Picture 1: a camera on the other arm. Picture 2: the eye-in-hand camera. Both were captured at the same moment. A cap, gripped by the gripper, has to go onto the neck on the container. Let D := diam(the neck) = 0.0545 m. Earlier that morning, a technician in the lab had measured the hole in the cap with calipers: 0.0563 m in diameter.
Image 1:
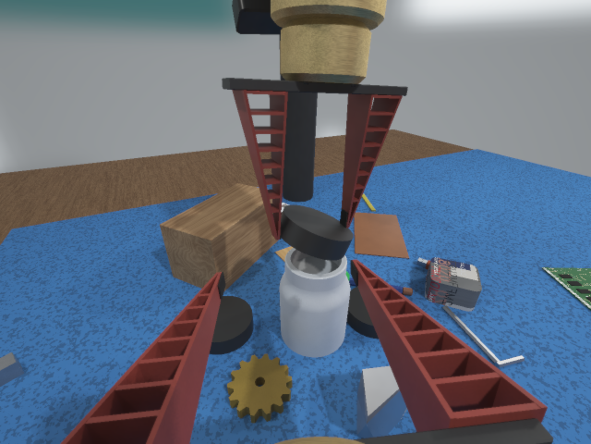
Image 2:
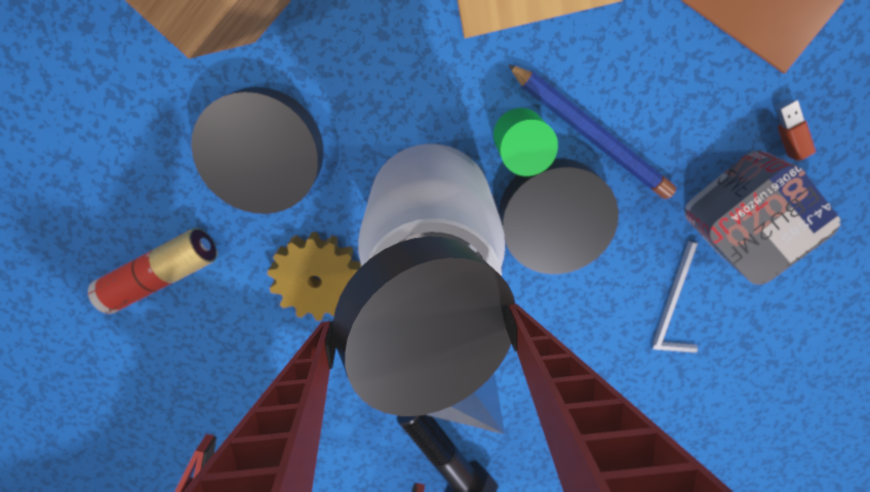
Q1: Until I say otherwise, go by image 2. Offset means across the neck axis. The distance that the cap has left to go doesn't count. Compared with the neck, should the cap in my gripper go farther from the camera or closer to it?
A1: It should go closer to the camera.
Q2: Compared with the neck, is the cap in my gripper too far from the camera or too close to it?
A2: It's too far from the camera.
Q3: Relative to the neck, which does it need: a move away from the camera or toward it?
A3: toward
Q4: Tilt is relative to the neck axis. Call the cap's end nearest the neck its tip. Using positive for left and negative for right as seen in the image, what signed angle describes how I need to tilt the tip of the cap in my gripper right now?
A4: -22°
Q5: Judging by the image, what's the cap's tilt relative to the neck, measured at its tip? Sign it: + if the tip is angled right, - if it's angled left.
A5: -22°
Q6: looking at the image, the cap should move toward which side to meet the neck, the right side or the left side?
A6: the right side
